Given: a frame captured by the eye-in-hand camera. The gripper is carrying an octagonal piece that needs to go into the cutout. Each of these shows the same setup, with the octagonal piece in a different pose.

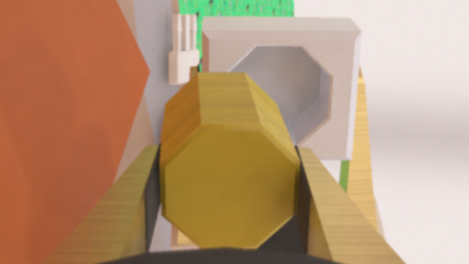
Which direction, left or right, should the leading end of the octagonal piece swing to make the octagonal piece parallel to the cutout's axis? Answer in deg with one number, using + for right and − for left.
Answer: 3

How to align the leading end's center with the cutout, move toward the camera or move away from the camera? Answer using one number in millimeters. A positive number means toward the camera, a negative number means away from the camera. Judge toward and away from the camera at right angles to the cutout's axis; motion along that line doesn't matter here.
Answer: -3
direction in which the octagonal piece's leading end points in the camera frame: [-0.08, -0.35, 0.93]

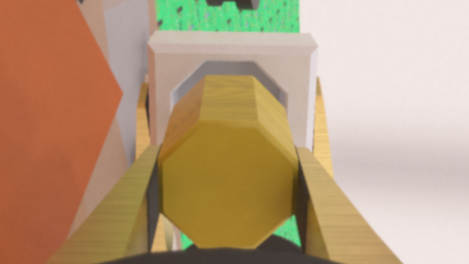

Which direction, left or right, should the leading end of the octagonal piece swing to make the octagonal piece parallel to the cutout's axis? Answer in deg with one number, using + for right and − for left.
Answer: 0

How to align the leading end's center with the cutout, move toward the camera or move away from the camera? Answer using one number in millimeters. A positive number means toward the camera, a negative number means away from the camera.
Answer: 0
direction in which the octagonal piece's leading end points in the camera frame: [-0.01, -0.32, 0.95]

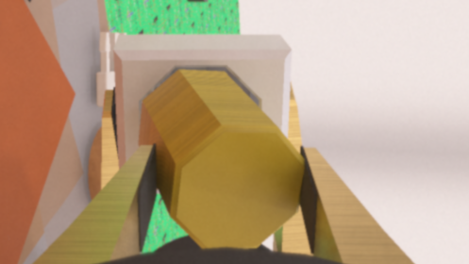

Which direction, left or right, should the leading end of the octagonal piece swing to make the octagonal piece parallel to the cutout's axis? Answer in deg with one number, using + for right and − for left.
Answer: 11

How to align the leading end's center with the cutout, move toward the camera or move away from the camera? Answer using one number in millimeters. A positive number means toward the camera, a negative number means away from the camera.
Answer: -2
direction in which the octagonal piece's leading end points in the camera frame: [-0.31, -0.37, 0.88]

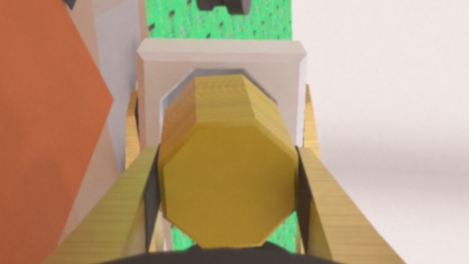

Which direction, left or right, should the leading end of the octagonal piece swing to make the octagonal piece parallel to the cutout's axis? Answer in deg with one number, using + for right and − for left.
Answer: 3

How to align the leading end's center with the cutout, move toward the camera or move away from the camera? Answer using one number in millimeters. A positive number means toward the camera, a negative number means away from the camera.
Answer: -2
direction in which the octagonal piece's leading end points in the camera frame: [-0.07, -0.32, 0.95]

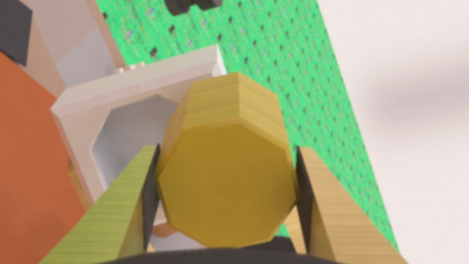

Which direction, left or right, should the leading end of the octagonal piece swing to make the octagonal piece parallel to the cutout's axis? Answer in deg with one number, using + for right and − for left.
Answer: -1

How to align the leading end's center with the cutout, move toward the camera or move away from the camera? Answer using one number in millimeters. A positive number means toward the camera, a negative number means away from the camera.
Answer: -12
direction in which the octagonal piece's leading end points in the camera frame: [-0.01, -0.32, 0.95]

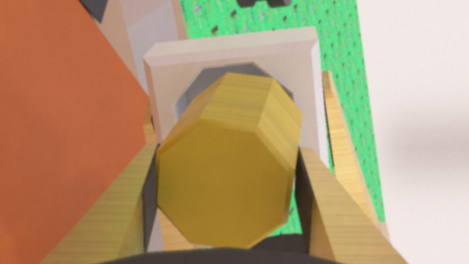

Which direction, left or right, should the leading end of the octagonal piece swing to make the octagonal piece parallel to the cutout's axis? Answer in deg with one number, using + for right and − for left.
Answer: -4
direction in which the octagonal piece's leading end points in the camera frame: [0.13, -0.32, 0.94]

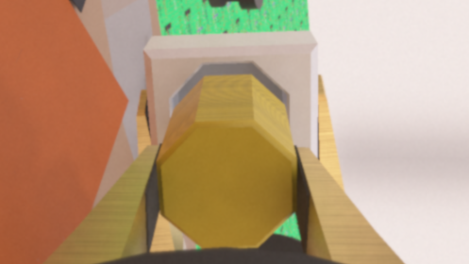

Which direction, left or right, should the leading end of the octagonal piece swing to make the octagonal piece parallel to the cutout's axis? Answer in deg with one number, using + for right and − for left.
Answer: 0

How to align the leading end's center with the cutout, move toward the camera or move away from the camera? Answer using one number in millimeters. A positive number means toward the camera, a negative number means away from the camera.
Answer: 0
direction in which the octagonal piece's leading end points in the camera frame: [0.00, -0.32, 0.95]

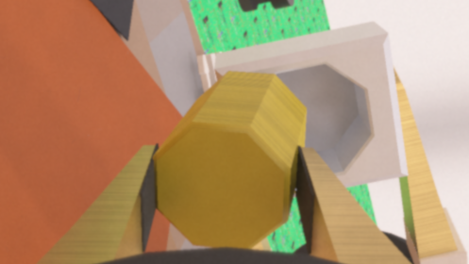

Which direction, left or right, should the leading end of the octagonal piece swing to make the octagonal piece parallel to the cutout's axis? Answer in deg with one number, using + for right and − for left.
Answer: -11

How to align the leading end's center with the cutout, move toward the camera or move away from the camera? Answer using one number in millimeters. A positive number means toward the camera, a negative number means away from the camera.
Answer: -5
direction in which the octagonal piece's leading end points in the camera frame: [0.18, -0.35, 0.92]
